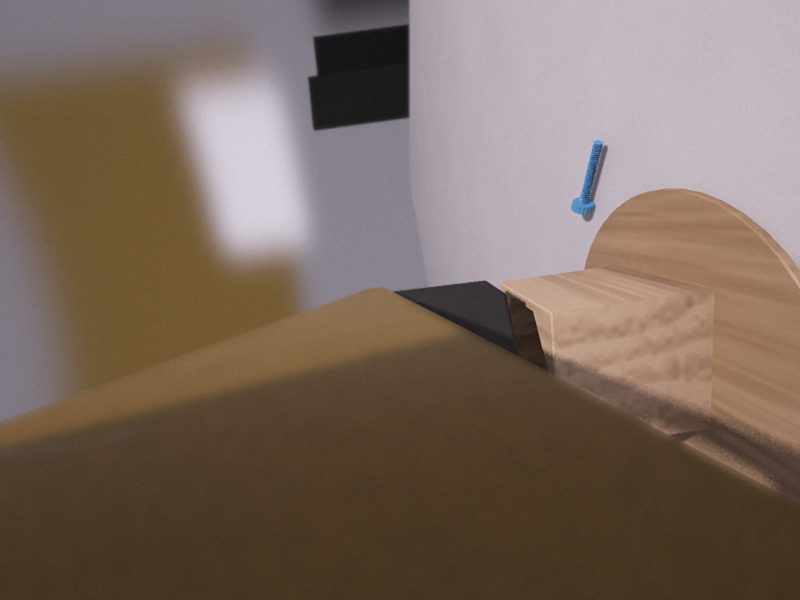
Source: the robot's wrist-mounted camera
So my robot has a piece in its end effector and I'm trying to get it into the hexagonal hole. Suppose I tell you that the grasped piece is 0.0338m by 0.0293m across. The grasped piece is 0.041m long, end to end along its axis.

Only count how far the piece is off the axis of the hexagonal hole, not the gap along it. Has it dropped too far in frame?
No
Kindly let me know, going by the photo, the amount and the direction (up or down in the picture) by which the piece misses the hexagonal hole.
Up, 6.1 mm
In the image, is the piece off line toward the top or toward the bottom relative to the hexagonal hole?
Toward the top
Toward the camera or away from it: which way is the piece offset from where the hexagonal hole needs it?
Toward
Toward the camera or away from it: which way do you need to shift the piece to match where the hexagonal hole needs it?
Away
